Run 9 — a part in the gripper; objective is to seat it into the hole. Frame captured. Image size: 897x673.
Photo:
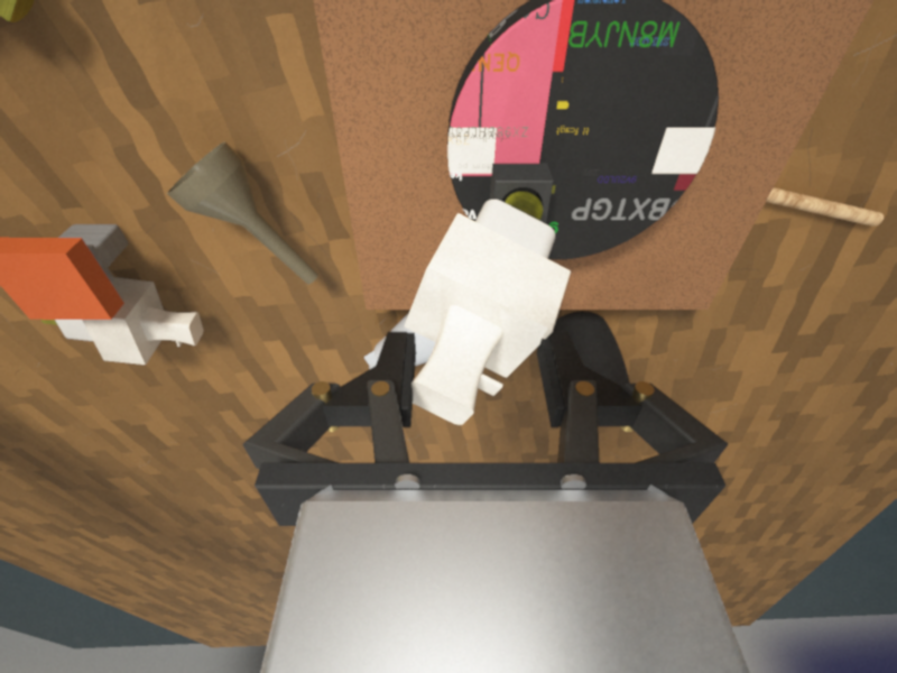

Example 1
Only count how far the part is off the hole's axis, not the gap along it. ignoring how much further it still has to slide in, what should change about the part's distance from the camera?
make it farther
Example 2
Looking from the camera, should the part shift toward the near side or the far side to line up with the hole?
Far side
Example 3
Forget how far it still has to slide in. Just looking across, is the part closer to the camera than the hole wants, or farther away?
closer
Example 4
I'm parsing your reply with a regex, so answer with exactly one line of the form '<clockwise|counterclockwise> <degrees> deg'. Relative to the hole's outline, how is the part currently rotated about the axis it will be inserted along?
clockwise 19 deg
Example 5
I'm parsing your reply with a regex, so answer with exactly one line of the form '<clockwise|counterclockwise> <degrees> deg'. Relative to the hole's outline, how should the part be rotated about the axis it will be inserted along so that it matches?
counterclockwise 19 deg
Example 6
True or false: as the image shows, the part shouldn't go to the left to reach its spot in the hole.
False
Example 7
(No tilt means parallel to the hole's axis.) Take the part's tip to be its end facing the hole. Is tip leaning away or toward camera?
toward
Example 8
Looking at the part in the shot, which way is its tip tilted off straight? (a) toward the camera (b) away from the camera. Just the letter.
a
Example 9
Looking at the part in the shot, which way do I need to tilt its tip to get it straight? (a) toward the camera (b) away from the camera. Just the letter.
b
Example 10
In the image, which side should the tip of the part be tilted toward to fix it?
Left
